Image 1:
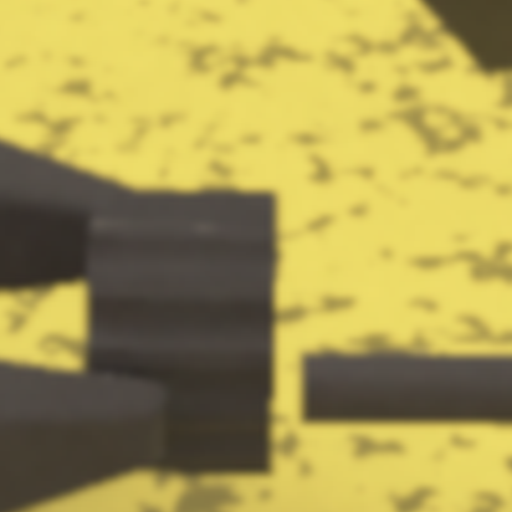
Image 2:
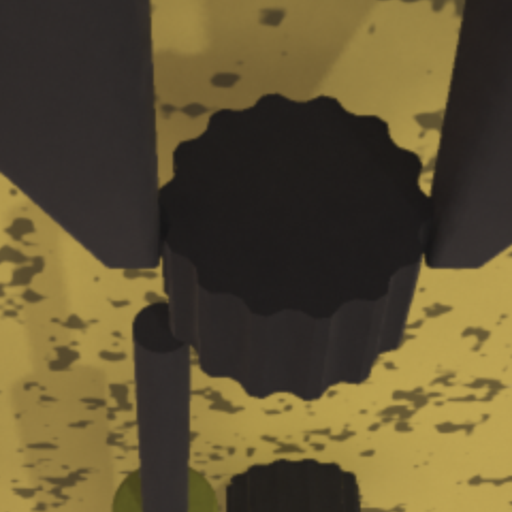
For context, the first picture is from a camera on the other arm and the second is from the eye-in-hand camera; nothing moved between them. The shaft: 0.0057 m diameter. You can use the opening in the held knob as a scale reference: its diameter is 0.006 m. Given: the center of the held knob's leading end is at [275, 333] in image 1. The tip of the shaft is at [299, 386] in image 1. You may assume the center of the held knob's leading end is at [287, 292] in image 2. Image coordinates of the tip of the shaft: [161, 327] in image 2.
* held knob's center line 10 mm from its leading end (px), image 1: [154, 330]
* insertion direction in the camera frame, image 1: [1.00, 0.02, 0.07]
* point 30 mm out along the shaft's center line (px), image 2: [158, 121]
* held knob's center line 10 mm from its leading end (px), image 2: [293, 232]
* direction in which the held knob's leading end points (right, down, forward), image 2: [0.00, 0.44, 0.90]
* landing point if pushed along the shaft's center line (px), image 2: [286, 304]
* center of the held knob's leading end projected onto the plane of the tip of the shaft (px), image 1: [301, 333]
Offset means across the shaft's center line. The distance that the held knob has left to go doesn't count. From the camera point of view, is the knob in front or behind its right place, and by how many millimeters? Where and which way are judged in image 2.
Behind, 3.4 mm
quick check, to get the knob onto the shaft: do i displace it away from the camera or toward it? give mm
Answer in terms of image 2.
toward the camera, 3.4 mm
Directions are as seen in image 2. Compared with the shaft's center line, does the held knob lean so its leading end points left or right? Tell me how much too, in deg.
right, 1°
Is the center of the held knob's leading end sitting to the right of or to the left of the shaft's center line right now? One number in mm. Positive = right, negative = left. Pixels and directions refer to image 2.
11.8
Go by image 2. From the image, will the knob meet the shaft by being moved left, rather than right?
Yes
